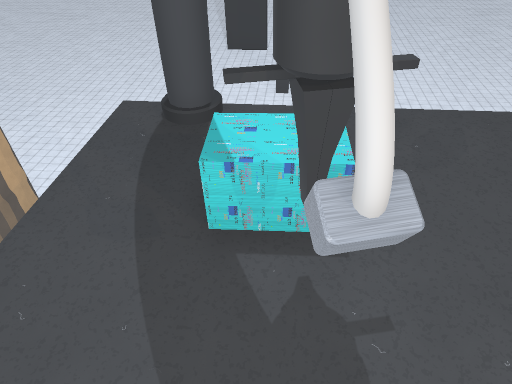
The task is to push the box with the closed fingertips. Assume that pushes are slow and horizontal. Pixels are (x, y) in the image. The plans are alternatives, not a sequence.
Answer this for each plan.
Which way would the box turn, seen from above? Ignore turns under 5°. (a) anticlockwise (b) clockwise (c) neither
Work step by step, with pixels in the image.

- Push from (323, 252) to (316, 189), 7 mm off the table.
Center of mass: (276, 170)
Looking along the push, its line passes 43 mm right of the center of mass.
Pushing on the right turns it counterclockwise.
Answer: a

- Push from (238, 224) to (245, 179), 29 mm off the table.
Center of mass: (276, 170)
Looking along the push, its line passes 31 mm left of the center of mass.
Pushing on the left turns it clockwise.
Answer: b

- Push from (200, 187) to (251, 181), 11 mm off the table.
Center of mass: (276, 170)
Looking along the push, its line passes 25 mm left of the center of mass.
Pushing on the left turns it clockwise.
Answer: b

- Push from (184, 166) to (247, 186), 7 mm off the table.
Center of mass: (276, 170)
Looking along the push, its line passes 1 mm left of the center of mass.
That leaves almost no lever to turn it.
Answer: c
